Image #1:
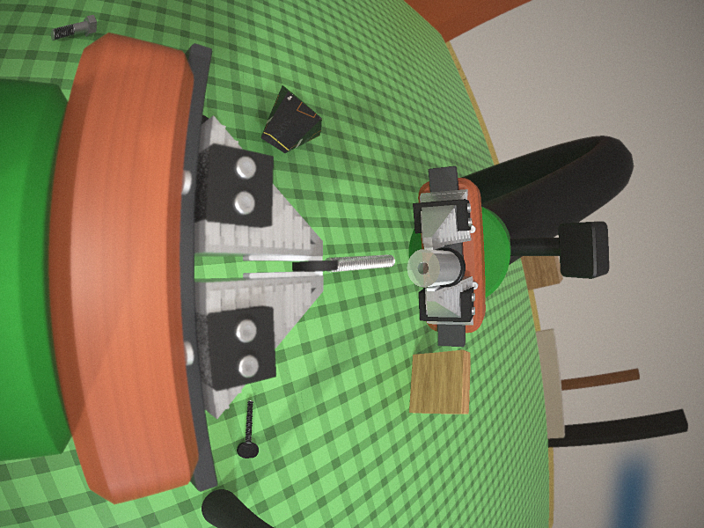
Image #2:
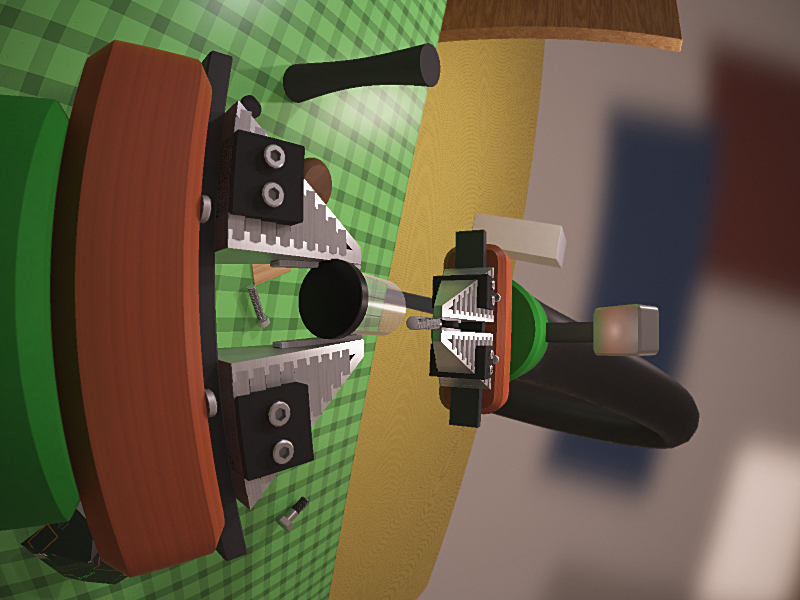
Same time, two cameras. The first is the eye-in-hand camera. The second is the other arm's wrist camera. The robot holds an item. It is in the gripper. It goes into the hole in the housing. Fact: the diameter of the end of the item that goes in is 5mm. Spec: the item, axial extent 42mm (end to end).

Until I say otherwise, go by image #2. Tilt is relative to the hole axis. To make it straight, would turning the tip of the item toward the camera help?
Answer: No
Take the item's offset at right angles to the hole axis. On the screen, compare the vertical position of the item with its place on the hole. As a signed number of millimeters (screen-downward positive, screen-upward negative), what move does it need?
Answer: -3.3 mm
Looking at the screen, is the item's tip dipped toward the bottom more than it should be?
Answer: Yes
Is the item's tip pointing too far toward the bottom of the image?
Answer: Yes
